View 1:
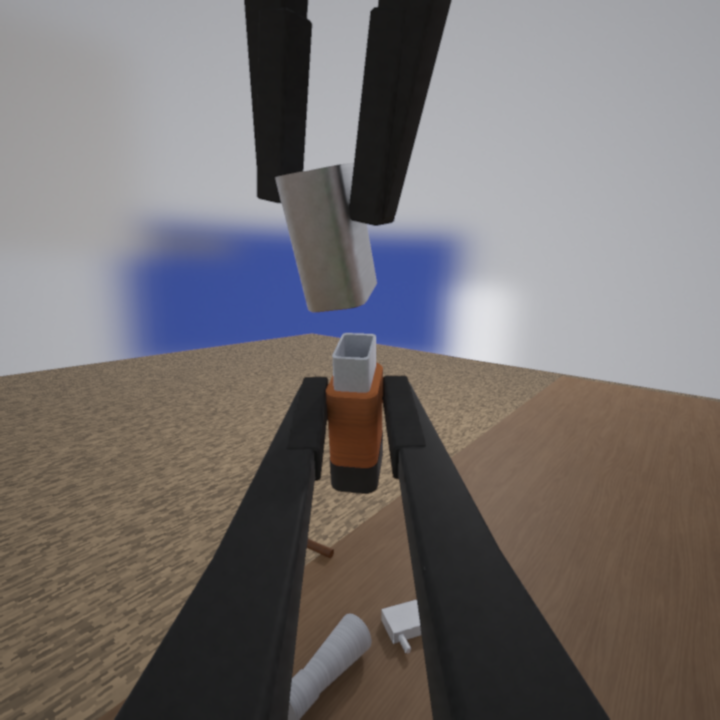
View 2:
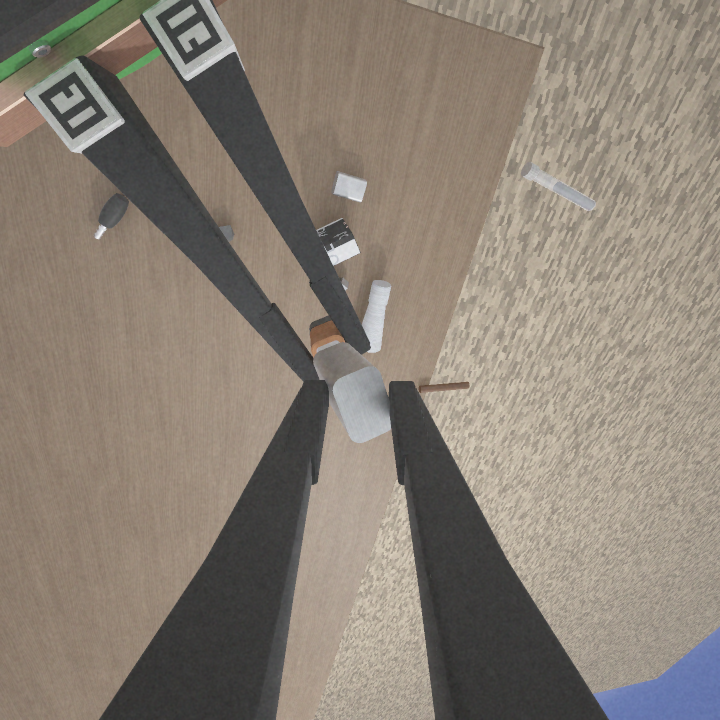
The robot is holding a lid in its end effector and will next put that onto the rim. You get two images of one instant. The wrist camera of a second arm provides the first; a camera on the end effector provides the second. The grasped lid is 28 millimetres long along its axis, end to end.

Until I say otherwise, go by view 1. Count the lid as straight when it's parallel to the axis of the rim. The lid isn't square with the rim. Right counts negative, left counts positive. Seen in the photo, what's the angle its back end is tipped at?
9.6°

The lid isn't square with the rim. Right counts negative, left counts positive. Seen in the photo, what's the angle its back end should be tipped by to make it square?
-9.6°

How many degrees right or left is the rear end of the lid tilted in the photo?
9.6° left.

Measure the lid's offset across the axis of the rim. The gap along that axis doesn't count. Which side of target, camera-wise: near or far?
Near.

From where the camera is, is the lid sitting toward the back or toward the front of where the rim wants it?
front

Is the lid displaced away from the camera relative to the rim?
No

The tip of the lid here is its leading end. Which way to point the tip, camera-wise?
Away from the camera.

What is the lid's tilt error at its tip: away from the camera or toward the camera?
The tip is off by 1.7° toward the camera.

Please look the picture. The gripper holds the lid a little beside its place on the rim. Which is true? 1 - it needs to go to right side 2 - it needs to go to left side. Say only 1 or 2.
1

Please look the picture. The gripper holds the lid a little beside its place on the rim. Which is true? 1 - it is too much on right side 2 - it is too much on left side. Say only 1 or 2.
2
